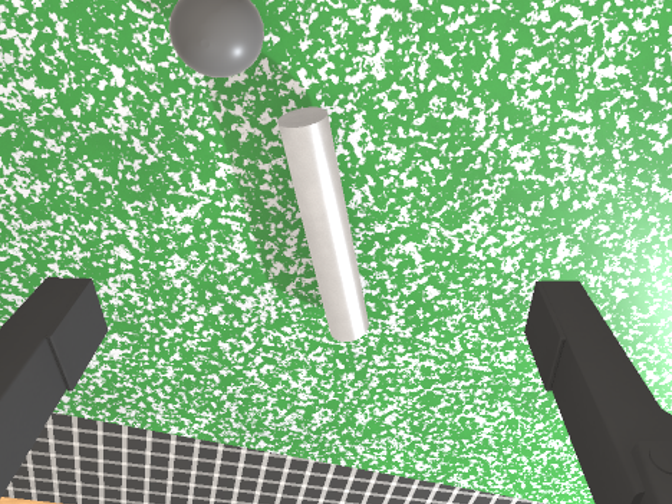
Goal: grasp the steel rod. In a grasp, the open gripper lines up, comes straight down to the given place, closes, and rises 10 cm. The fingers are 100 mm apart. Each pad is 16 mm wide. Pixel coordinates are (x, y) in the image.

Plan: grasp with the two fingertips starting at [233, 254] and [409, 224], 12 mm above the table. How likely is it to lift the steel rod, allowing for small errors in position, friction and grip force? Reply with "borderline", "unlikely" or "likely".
borderline
